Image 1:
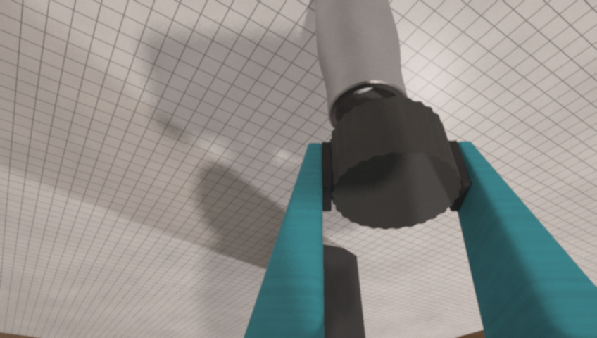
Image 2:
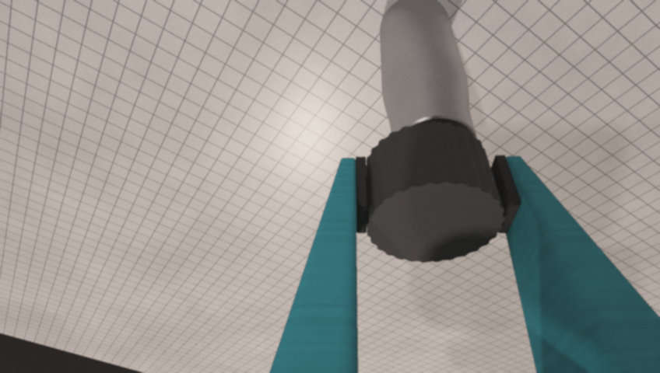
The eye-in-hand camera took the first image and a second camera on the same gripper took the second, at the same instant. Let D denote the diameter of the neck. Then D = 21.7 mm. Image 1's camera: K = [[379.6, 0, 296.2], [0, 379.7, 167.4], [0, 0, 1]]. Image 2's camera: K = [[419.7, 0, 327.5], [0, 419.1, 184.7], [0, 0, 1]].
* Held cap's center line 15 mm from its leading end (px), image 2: (432,217)
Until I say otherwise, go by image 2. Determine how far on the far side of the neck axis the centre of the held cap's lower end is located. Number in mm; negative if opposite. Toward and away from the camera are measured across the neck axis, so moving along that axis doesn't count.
-2.6
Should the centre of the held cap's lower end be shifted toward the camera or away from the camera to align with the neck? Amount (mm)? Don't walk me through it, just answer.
Away, 2.6 mm
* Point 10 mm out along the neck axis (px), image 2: (439,177)
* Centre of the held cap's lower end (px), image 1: (385,141)
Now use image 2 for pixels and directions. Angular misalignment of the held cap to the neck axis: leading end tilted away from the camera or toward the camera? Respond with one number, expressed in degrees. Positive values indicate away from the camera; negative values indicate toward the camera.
-4
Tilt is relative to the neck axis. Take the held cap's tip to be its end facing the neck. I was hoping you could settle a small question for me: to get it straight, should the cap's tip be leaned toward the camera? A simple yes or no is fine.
No
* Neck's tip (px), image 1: (368,113)
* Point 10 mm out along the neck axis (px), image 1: (372,141)
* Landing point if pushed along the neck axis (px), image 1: (381,117)
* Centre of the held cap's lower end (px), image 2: (424,168)
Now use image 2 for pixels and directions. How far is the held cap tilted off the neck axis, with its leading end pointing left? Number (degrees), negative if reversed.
1
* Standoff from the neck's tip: 8.6 mm
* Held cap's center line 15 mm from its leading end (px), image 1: (393,186)
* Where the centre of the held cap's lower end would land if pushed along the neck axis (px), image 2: (421,145)
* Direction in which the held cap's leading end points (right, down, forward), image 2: [0.04, -0.75, 0.66]
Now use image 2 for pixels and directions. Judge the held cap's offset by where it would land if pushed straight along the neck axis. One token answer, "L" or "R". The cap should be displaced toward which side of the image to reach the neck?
R
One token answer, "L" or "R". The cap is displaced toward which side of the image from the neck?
L
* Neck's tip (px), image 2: (434,151)
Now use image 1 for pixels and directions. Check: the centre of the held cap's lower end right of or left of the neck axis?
Right
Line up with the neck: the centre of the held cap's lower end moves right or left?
Left
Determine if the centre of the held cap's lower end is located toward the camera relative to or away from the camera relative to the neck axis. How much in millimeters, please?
Away, 2.6 mm
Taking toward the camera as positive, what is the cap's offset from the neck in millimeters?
-2.6 mm
